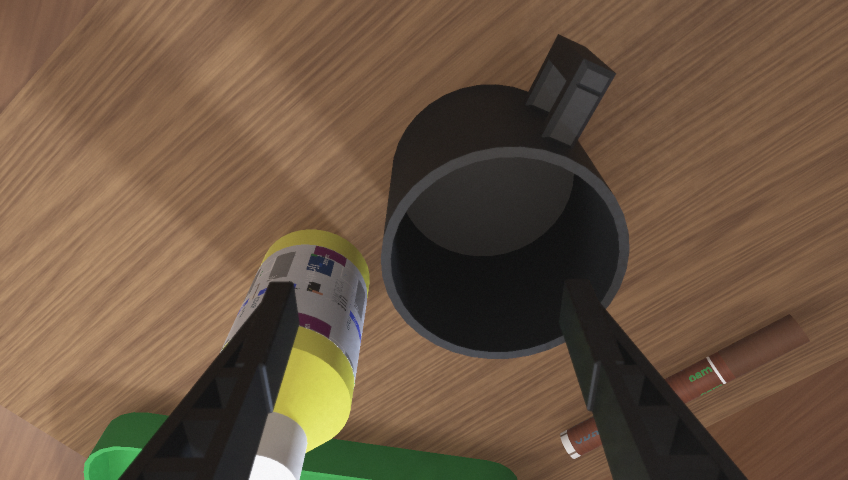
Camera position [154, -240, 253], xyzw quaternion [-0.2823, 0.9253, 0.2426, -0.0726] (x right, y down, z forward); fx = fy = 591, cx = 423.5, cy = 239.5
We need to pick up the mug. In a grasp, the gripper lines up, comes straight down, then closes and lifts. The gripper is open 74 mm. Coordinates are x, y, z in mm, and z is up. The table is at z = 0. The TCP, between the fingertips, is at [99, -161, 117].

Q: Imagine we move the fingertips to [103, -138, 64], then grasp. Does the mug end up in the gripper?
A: Yes

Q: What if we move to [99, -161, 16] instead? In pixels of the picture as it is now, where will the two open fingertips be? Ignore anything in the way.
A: [341, 166] and [514, 164]

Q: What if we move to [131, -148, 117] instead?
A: [172, 279] and [442, 277]

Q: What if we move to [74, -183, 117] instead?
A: [415, 291] and [683, 289]

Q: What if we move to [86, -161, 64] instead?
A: [357, 235] and [560, 233]

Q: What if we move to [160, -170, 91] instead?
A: [141, 129] and [401, 126]

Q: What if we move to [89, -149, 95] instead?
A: [321, 300] and [549, 299]

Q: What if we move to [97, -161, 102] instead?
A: [312, 275] and [555, 274]
